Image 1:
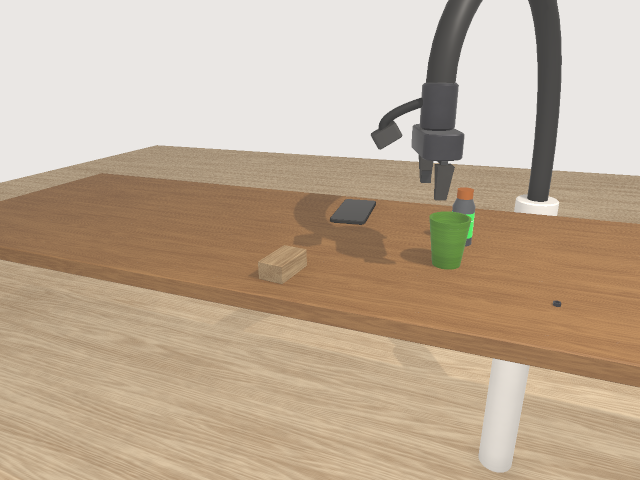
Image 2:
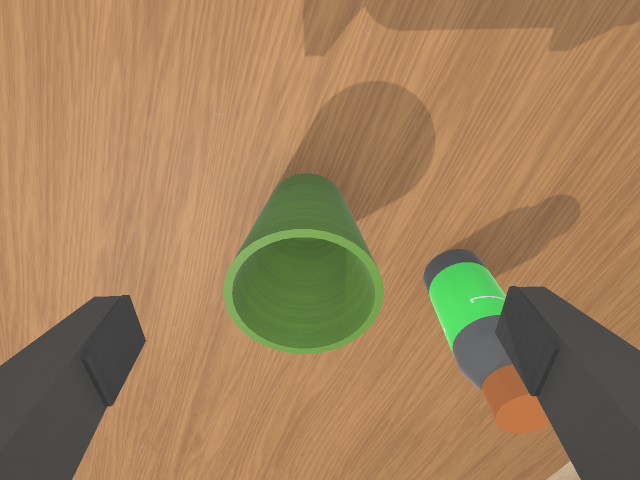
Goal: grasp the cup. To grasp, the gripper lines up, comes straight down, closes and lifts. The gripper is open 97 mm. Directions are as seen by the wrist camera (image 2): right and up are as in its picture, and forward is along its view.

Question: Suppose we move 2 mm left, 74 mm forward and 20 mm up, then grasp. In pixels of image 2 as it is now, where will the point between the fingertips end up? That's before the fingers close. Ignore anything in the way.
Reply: [316, 239]

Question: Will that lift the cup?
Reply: Yes.

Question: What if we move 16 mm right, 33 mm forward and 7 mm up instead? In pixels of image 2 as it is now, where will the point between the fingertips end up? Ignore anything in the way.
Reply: [365, 274]

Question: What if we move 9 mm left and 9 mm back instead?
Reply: [283, 321]

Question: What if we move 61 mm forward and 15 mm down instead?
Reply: [320, 319]

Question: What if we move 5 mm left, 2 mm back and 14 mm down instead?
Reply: [302, 366]
